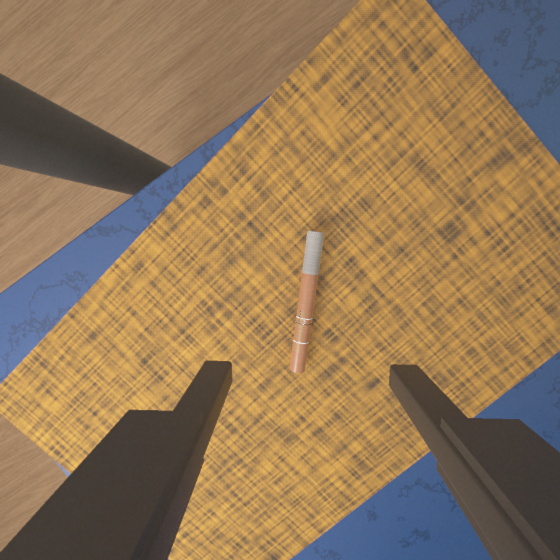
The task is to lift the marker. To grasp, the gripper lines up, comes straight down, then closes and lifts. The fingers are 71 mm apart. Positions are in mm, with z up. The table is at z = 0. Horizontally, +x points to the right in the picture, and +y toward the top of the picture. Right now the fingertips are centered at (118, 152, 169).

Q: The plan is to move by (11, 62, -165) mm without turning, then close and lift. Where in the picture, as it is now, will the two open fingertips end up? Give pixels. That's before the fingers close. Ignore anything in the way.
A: (273, 233) and (347, 233)

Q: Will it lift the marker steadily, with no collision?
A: Yes.

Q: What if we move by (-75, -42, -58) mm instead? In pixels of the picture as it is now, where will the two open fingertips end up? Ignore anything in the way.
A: (140, 389) and (244, 391)

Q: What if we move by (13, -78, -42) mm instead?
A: (268, 456) and (380, 460)

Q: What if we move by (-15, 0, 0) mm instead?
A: (201, 370) and (355, 373)

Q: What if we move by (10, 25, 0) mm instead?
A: (254, 320) and (414, 322)

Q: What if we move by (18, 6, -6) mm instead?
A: (271, 353) and (423, 356)

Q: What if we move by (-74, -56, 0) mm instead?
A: (88, 473) and (229, 478)

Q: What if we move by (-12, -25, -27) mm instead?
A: (221, 390) and (347, 393)

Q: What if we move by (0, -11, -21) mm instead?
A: (240, 373) and (374, 375)
